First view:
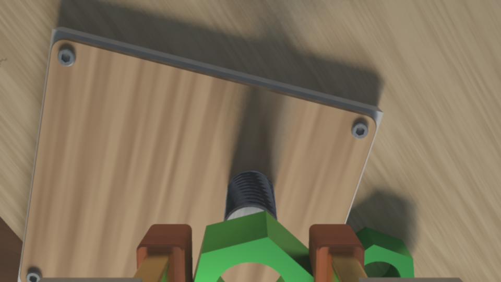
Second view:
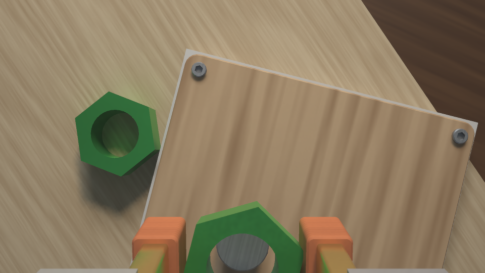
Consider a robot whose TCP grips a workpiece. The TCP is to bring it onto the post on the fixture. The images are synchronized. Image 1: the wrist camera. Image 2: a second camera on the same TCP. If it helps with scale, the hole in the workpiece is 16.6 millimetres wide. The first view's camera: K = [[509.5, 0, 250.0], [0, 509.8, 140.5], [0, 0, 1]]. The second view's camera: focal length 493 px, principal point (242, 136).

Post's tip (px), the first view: (250, 230)
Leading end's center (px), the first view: (250, 263)
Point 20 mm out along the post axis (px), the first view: (250, 269)
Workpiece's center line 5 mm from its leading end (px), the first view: (250, 274)
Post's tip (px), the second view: (242, 244)
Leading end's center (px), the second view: (242, 257)
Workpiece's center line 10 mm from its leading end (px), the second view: (242, 266)
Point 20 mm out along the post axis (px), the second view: (242, 260)
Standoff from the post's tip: 16.8 mm
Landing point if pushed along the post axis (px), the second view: (242, 244)
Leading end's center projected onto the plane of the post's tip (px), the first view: (250, 231)

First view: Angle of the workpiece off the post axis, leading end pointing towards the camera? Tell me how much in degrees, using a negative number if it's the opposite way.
0

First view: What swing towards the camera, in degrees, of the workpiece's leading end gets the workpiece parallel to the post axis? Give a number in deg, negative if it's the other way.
0
